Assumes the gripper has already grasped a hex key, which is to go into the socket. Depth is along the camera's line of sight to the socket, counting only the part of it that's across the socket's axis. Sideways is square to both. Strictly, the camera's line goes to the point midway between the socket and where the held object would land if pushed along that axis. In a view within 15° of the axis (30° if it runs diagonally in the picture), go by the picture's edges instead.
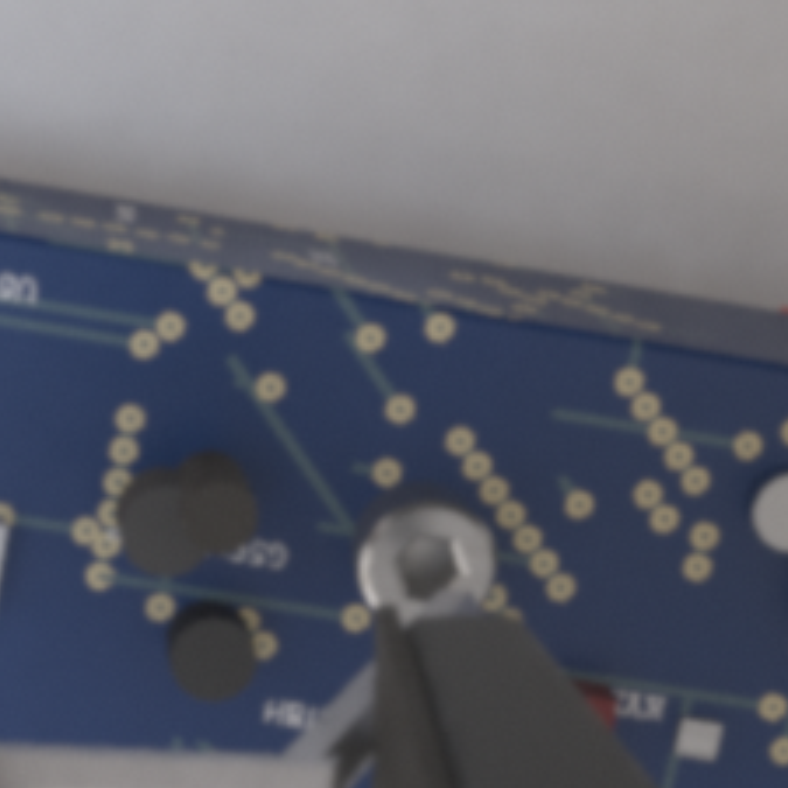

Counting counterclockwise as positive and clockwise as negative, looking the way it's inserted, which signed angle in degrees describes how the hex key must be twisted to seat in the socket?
-12°
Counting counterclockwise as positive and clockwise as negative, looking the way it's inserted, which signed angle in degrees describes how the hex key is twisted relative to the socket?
12°
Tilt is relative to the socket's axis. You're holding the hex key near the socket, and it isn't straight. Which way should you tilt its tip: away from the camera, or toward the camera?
toward
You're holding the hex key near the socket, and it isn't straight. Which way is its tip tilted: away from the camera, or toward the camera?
away
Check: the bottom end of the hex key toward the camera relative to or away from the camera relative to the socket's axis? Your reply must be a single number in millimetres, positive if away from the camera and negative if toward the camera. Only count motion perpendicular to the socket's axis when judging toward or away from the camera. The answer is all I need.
0.1
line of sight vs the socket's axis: 18 deg
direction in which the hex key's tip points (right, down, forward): [0.27, -0.12, 0.96]
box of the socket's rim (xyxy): [399, 539, 460, 598]
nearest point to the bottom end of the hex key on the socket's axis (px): x=454, y=614
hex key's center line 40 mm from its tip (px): x=337, y=749
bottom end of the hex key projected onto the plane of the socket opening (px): x=431, y=569
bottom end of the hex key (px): x=456, y=615
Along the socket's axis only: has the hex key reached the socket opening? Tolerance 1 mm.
no
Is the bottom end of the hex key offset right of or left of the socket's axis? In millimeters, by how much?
right, 0.1 mm
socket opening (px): x=430, y=569
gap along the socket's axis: 9.9 mm
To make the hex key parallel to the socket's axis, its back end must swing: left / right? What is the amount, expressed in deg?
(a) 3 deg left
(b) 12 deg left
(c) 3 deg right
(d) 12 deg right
d
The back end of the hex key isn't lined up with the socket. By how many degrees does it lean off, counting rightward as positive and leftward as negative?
-12°
